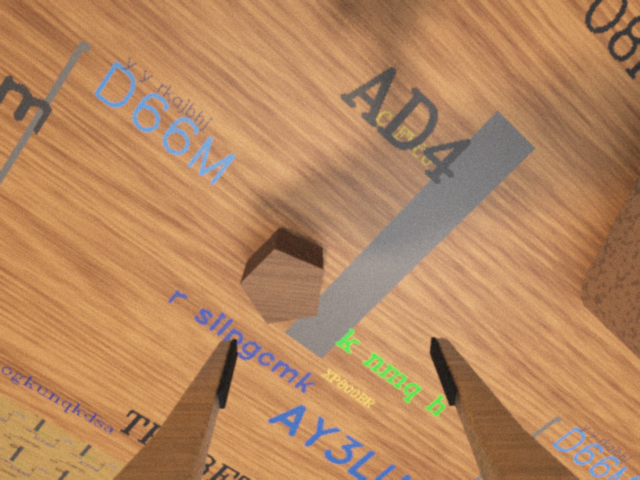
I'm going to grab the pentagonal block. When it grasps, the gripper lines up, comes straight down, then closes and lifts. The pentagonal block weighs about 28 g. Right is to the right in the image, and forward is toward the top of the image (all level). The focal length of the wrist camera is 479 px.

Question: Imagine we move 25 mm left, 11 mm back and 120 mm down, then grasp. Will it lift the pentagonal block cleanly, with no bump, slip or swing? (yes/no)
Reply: no
